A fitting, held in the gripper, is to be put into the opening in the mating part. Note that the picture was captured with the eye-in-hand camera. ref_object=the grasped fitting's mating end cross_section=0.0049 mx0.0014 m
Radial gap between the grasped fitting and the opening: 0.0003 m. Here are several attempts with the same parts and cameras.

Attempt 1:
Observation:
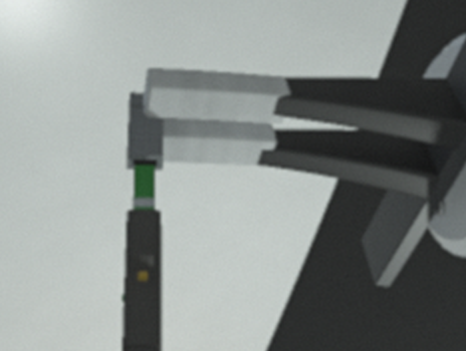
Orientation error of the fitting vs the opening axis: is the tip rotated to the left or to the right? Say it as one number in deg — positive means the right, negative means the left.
0

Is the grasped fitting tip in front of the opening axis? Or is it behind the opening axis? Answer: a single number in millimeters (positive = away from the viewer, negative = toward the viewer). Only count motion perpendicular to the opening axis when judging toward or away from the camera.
0

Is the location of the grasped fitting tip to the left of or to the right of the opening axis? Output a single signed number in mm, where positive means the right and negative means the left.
0
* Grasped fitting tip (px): (144, 167)
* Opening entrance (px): (144, 162)
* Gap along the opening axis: 1 mm

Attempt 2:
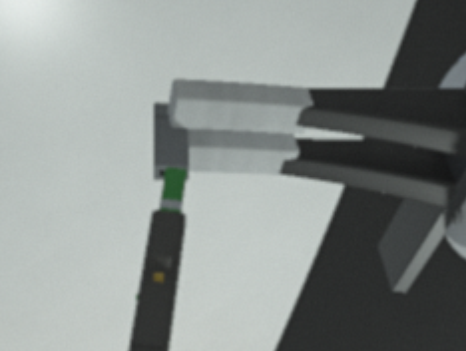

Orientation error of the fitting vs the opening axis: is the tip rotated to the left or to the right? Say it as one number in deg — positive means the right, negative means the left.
+7

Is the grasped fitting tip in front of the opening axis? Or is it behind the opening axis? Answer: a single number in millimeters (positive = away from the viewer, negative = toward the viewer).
-3

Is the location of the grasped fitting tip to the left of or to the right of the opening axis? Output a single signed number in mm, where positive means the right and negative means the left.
+1
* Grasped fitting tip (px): (176, 169)
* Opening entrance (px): (171, 173)
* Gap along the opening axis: 1 mm

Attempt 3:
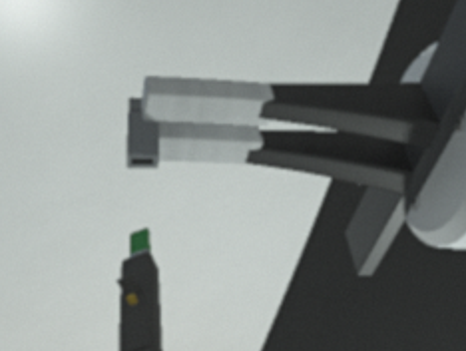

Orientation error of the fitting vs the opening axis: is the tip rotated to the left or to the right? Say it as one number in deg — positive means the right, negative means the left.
-1

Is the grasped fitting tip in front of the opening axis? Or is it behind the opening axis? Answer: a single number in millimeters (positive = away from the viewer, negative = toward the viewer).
+6

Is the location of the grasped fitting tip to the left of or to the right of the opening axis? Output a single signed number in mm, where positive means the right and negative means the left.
0
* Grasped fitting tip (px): (140, 231)
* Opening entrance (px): (142, 161)
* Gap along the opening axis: 18 mm

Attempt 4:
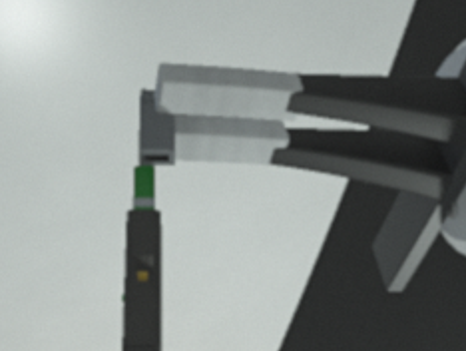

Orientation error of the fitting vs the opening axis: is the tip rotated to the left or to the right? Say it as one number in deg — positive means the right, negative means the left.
0

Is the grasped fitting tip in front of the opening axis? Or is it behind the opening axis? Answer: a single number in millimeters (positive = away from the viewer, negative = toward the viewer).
+3

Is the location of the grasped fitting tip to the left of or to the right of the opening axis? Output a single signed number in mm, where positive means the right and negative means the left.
-3
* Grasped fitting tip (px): (144, 167)
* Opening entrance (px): (156, 157)
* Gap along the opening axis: 0 mm

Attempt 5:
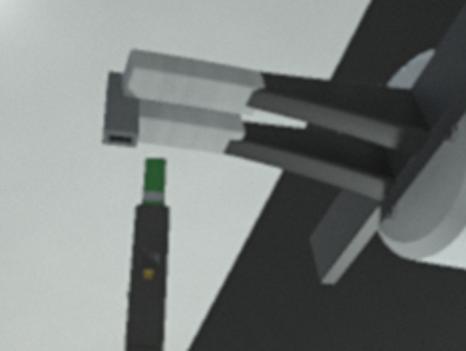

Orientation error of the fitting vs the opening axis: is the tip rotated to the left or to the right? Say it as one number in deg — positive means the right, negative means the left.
+2

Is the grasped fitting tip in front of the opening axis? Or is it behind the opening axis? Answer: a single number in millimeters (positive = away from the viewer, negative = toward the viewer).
-2

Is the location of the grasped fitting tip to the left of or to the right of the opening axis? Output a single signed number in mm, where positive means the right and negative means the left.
+8
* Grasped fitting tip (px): (156, 159)
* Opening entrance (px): (120, 139)
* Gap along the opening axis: 9 mm

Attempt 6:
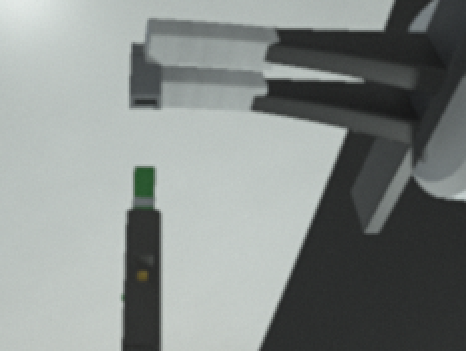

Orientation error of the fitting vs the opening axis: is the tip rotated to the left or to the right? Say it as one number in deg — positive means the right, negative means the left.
0

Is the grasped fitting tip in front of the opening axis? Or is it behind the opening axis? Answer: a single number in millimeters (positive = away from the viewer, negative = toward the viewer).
0

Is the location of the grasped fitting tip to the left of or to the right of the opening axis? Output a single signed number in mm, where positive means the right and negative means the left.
0
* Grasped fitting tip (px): (144, 167)
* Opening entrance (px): (145, 101)
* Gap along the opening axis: 23 mm

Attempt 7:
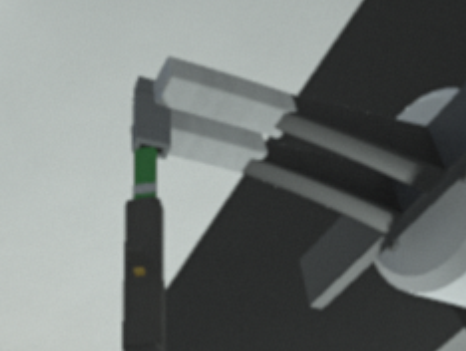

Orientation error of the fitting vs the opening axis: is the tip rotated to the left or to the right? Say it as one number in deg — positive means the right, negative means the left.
0

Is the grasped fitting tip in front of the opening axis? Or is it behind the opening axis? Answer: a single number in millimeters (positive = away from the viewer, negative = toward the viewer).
-2

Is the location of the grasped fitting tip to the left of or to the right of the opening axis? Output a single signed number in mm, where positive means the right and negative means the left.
-1
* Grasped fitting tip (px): (145, 149)
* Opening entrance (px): (151, 148)
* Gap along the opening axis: 3 mm
